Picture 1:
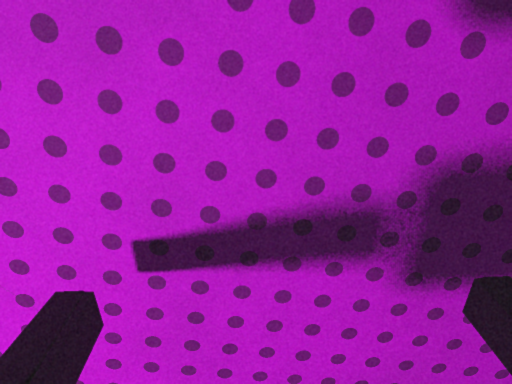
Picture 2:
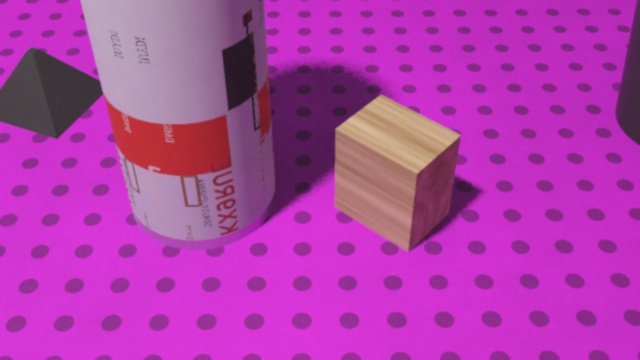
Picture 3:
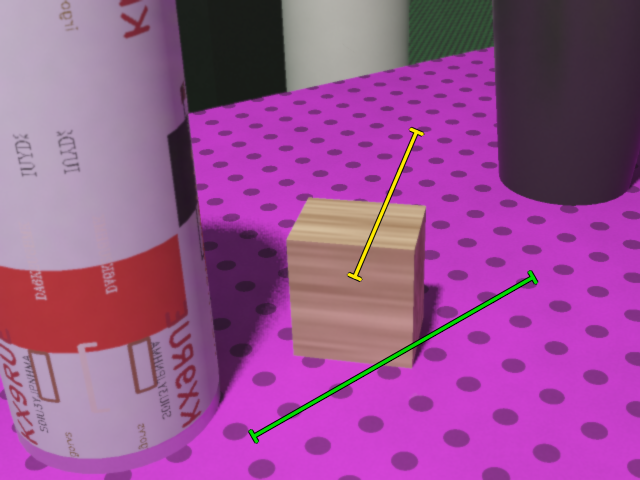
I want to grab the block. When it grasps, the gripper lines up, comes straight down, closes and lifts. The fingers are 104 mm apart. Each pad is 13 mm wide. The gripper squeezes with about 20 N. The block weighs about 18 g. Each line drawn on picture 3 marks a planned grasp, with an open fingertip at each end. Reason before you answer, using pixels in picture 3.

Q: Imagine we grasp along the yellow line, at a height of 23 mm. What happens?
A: Open fingertips: [354, 276] and [416, 131]
Way in: a finger hits the block at [329, 233].
Answer: A finger hits the block on the way in.
